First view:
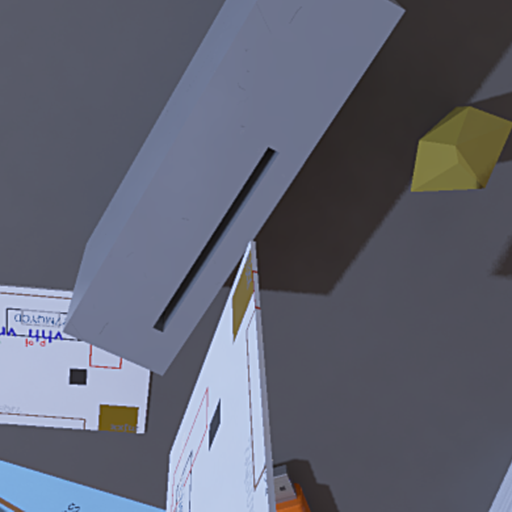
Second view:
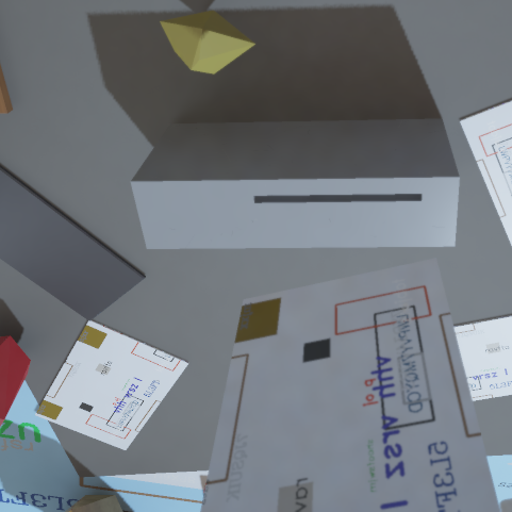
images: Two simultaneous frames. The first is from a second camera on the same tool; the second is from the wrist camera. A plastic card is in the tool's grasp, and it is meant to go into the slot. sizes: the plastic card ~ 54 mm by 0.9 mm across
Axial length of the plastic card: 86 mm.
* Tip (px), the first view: [209, 354]
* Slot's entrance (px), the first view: [212, 244]
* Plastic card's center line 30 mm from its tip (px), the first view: [207, 482]
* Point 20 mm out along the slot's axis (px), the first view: [213, 291]
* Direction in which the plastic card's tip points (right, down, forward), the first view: [-0.01, -0.44, 0.90]
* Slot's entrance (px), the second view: [337, 198]
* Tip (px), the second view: [338, 279]
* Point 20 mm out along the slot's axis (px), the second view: [334, 235]
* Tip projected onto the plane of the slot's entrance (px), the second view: [342, 198]
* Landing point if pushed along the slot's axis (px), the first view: [208, 250]
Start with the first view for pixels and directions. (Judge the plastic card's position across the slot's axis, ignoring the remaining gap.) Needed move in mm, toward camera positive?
1.6 mm
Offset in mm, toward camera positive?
-1.6 mm
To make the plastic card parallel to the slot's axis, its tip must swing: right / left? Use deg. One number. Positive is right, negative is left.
-1
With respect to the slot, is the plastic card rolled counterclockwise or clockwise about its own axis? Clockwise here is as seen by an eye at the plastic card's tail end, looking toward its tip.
Counterclockwise
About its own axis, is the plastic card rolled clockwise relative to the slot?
No
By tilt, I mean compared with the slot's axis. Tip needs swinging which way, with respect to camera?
Away from the camera.
